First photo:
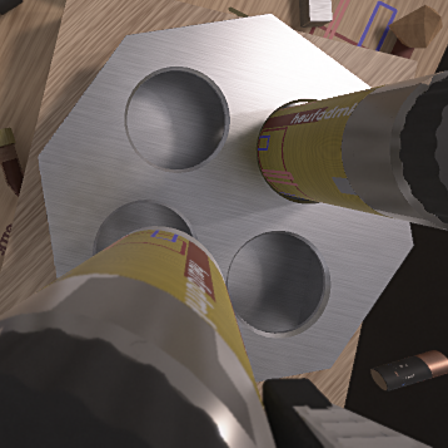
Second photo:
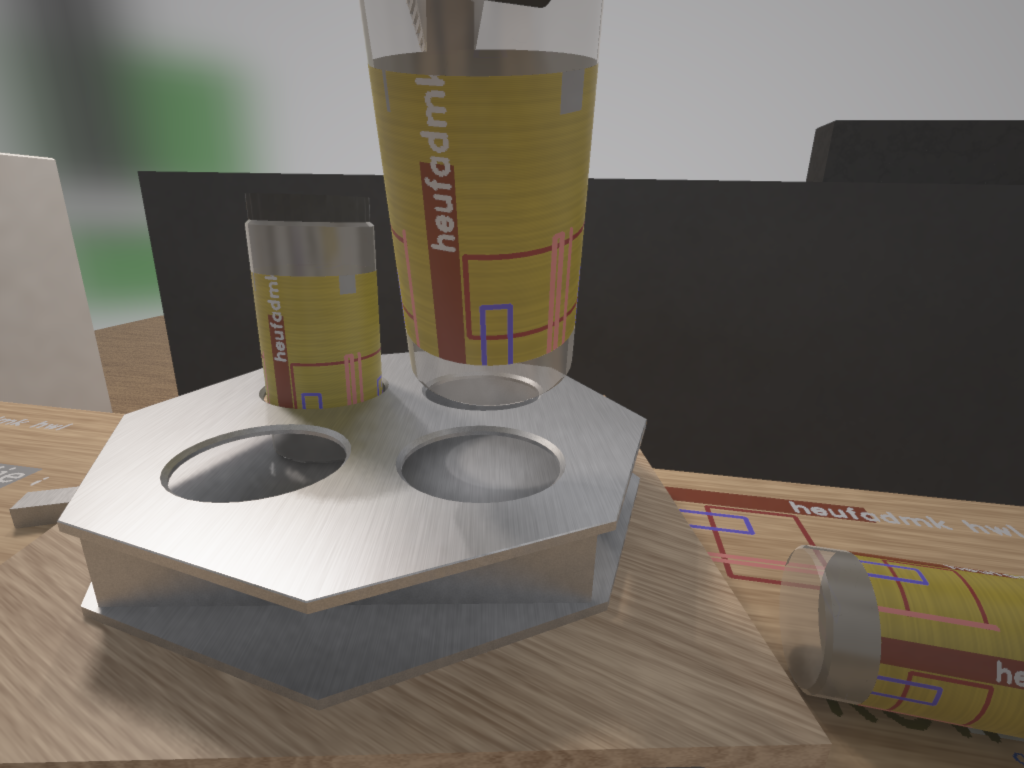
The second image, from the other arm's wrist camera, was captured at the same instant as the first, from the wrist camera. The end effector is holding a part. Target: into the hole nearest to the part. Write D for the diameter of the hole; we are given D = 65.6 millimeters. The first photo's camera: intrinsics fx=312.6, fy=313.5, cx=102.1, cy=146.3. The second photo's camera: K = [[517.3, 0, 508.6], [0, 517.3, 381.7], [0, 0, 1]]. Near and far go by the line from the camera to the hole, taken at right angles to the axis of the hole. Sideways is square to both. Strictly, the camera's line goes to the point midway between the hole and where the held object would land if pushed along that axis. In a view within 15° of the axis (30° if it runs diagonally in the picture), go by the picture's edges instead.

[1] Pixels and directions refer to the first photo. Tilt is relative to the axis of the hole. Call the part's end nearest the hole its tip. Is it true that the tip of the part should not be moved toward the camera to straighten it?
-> No
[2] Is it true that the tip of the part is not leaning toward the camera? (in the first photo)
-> Yes
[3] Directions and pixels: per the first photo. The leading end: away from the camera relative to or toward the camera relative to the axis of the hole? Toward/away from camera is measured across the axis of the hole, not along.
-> away
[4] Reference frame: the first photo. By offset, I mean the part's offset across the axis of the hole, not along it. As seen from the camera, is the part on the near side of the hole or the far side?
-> far
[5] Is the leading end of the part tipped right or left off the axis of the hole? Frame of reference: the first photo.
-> right
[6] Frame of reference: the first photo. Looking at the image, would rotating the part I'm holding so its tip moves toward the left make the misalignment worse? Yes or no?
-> No
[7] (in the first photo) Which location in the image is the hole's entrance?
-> (146,253)
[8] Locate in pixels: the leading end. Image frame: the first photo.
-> (160,288)
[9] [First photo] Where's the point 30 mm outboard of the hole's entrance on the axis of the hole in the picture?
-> (155,271)
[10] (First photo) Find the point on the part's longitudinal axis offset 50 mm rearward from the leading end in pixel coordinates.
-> (145,330)
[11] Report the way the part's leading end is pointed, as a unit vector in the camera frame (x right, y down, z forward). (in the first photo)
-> [0.29, 0.13, 0.95]
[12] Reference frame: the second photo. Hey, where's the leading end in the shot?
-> (491,358)
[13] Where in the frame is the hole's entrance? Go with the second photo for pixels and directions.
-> (481,458)
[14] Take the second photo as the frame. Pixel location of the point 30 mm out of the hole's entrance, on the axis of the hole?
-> (482,389)
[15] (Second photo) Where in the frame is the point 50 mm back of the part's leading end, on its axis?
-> (488,233)
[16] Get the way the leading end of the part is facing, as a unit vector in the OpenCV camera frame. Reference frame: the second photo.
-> [0.00, 0.79, 0.61]
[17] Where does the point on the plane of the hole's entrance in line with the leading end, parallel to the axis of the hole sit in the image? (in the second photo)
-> (490,457)
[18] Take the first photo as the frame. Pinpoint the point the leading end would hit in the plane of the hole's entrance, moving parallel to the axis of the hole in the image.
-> (146,259)
